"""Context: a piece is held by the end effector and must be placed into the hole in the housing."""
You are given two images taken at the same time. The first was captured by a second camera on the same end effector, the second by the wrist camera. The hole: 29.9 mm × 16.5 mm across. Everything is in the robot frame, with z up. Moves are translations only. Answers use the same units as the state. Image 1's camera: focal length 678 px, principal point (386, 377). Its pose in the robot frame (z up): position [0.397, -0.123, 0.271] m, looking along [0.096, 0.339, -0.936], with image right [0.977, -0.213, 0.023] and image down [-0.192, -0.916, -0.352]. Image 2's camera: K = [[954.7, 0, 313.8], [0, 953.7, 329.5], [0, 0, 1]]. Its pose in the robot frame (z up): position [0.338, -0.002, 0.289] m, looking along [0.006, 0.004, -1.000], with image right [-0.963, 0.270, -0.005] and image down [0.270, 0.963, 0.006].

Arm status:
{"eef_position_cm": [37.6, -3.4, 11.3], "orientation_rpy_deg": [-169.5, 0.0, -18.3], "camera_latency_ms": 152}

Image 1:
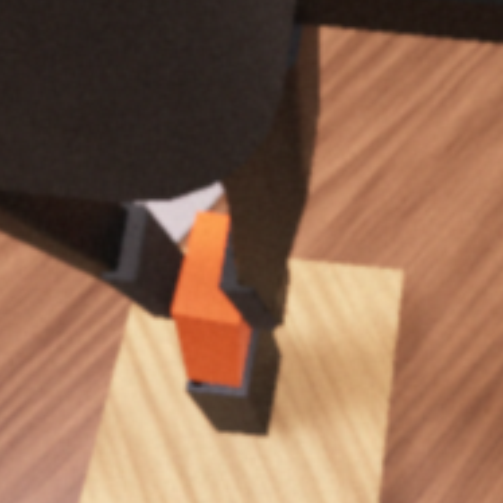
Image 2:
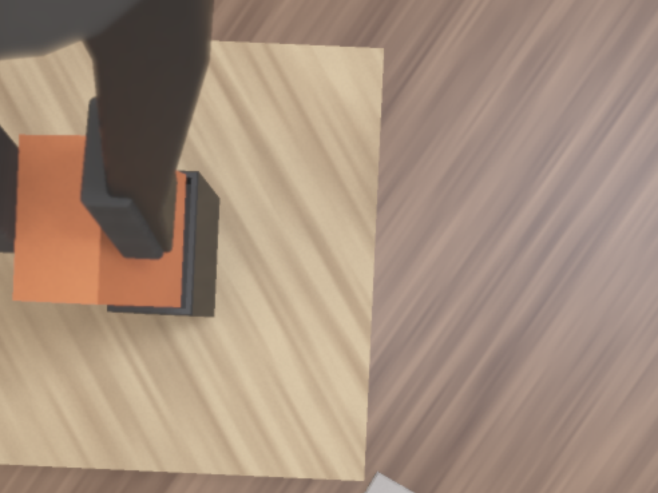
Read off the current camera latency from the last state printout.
152 ms

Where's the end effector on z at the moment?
11.3 cm

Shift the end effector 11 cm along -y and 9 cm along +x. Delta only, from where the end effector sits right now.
[9.0, -11.0, 0.0]

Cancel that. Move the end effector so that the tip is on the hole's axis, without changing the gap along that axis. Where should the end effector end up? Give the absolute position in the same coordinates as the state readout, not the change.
[37.6, -3.4, 11.3]
